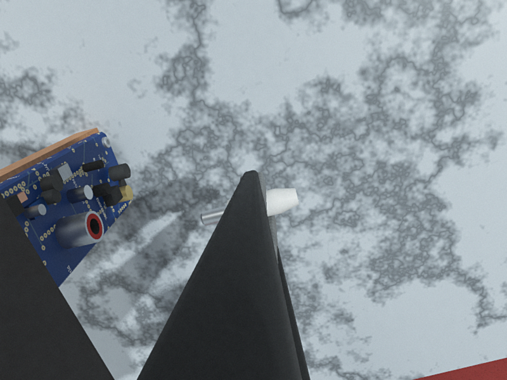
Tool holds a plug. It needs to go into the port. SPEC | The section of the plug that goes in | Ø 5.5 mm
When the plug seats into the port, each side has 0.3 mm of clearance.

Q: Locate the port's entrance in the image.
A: (94, 226)
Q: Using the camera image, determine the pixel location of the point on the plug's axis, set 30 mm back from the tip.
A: (281, 200)
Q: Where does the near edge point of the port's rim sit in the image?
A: (90, 227)
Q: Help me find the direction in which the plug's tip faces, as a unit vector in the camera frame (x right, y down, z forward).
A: [-0.96, 0.24, 0.11]
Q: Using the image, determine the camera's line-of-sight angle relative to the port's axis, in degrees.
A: 59°
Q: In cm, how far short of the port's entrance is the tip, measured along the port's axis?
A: 4.02 cm
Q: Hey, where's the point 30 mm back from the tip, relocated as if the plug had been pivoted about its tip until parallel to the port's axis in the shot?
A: (281, 200)
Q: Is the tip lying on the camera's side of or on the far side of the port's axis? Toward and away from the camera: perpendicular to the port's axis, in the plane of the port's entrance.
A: far side
